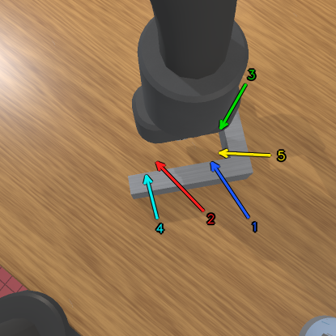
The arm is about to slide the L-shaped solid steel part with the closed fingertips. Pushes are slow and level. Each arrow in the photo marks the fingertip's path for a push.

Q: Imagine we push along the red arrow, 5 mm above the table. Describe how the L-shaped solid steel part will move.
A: It slides, and turns clockwise by about 30° (seen from above).
